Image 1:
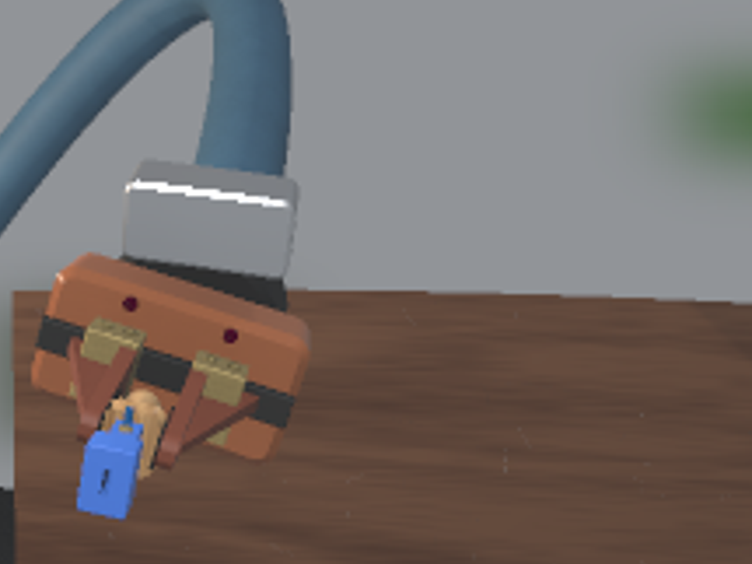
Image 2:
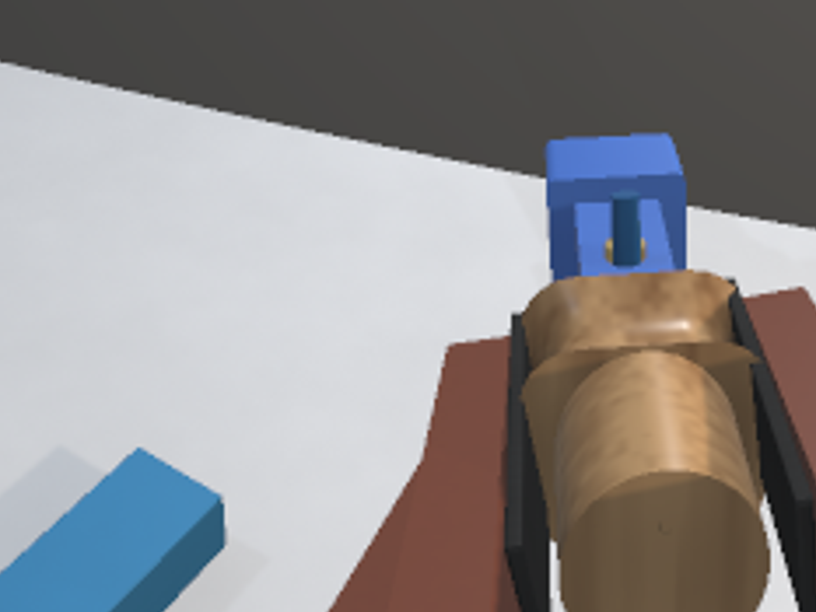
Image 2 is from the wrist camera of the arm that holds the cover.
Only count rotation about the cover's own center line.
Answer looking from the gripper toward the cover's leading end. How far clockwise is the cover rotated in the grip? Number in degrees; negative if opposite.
7
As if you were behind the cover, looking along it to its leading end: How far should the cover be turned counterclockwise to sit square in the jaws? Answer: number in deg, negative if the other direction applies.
7
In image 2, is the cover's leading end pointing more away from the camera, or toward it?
away
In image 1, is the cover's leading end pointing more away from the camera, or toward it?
toward
